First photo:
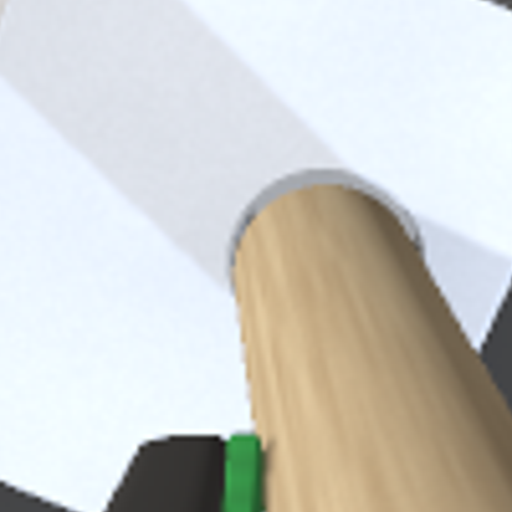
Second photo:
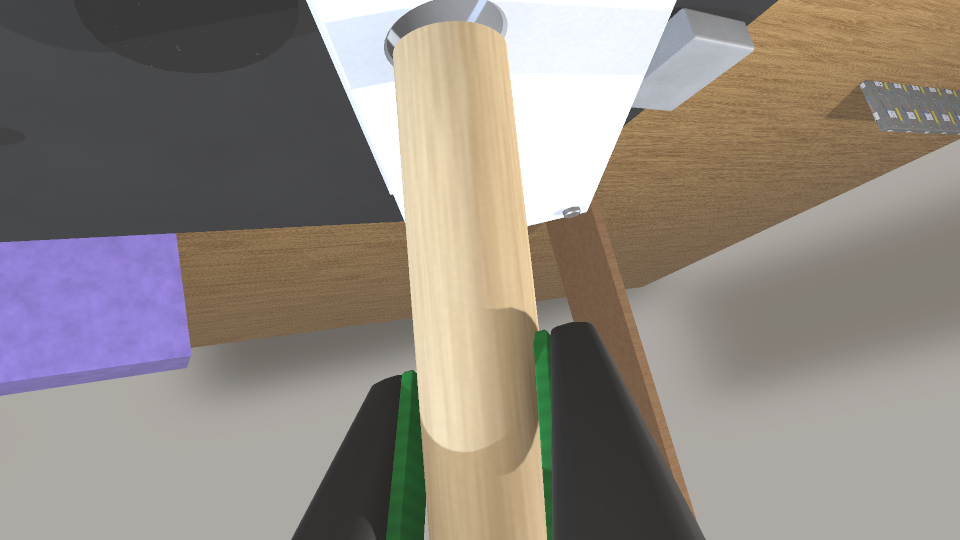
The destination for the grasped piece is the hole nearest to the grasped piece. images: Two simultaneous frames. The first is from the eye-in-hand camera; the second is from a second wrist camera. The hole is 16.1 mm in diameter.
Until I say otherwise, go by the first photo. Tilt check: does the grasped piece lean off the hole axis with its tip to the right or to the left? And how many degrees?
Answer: 9° left
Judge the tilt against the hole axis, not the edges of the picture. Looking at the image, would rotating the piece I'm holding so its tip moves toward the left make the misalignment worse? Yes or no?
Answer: Yes
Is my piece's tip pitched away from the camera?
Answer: Yes.
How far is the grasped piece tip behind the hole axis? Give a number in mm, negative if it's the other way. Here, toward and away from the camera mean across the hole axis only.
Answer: 0
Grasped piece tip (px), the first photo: [324, 273]
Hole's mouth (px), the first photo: [326, 265]
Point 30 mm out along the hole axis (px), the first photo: [301, 401]
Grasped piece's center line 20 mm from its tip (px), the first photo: [353, 357]
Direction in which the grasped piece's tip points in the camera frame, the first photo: [-0.16, -0.28, 0.95]
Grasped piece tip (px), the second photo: [450, 54]
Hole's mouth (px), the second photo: [446, 39]
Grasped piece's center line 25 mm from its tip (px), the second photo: [467, 233]
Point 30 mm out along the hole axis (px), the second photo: [500, 246]
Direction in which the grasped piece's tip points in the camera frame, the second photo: [-0.09, -0.98, 0.19]
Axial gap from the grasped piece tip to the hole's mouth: 2 mm
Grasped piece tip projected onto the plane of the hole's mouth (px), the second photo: [446, 39]
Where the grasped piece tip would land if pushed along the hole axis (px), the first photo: [326, 265]
